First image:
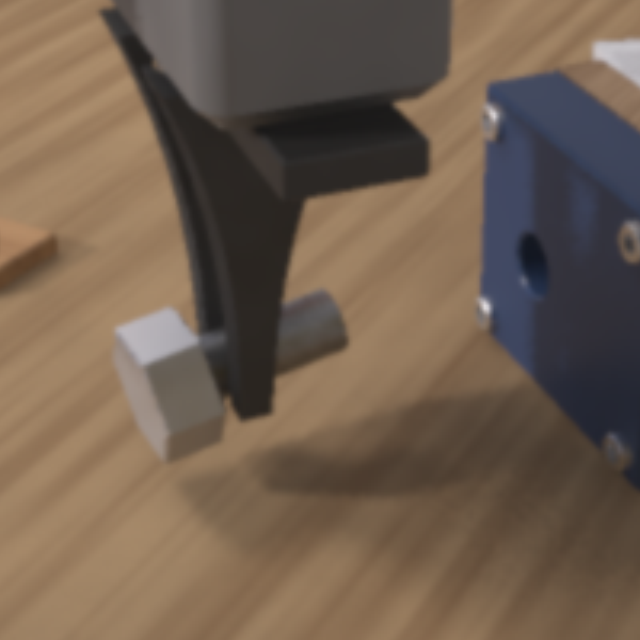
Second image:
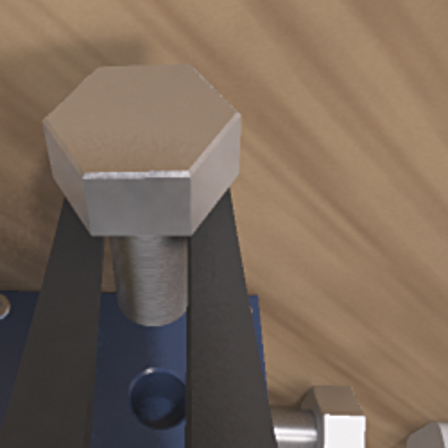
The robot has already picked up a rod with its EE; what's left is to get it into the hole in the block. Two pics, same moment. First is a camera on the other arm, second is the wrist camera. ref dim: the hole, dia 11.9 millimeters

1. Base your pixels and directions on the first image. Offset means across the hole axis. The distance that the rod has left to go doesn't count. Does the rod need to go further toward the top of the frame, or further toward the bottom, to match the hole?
Further toward the top

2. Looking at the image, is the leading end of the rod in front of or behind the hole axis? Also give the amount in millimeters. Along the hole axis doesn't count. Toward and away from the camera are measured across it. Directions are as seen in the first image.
1.9 mm in front

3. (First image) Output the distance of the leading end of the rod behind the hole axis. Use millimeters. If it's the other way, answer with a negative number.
-1.9

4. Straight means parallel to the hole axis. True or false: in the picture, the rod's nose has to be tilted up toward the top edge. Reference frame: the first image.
False

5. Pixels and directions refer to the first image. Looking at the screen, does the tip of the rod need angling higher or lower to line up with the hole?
Lower
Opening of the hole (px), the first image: (532, 265)
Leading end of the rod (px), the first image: (332, 319)
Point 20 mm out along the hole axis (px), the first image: (433, 287)
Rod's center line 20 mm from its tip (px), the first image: (229, 361)
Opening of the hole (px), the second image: (160, 398)
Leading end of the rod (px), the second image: (153, 295)
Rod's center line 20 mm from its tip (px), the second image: (147, 207)
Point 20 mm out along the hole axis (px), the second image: (164, 355)
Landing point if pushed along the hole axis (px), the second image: (147, 395)
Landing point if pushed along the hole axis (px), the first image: (538, 273)
